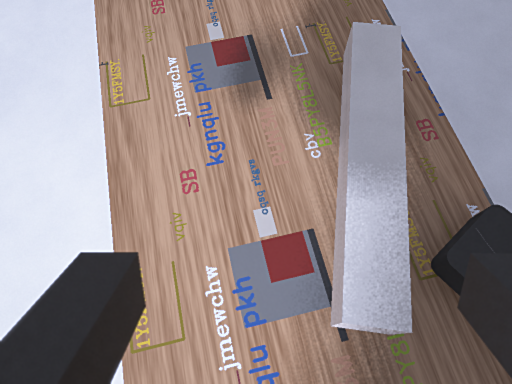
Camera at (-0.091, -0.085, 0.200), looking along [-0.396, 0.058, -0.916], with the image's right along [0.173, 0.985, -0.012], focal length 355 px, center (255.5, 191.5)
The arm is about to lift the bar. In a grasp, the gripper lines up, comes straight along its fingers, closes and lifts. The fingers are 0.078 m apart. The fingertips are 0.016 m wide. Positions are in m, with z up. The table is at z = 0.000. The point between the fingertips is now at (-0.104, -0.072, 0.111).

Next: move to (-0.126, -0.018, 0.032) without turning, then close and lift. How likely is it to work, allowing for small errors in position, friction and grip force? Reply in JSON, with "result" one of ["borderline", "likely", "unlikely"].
{"result": "borderline"}

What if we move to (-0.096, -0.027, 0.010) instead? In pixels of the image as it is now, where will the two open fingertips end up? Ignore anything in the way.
(293, 313) and (447, 314)

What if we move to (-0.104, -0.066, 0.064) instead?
(198, 297) and (409, 298)
